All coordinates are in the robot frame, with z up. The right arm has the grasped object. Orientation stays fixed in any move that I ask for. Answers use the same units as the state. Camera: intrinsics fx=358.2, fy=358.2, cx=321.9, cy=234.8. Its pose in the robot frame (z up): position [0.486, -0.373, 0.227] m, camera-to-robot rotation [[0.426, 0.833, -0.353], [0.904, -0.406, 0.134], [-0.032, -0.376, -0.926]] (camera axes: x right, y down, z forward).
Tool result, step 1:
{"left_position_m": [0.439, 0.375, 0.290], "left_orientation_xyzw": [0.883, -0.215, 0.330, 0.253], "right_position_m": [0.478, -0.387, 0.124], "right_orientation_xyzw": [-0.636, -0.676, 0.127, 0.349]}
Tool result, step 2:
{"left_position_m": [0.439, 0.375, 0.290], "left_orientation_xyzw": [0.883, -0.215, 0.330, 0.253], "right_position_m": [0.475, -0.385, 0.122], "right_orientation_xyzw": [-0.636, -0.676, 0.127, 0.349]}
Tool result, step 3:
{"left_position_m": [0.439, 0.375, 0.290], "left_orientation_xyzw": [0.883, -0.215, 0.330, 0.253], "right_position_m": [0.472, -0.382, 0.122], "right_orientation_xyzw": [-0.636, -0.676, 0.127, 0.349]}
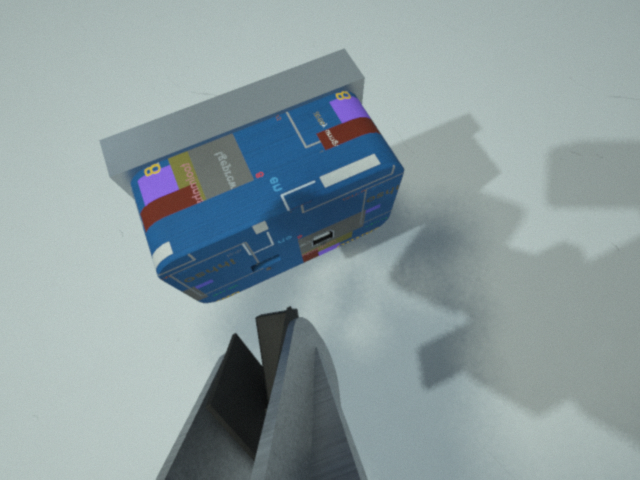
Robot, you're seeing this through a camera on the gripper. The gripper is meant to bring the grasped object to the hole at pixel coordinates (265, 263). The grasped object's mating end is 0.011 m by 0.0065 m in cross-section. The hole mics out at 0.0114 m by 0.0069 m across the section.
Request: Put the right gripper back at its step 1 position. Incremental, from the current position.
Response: [0.006, -0.005, 0.002]

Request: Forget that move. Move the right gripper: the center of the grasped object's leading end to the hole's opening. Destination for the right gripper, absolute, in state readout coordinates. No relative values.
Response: [0.447, -0.381, 0.095]
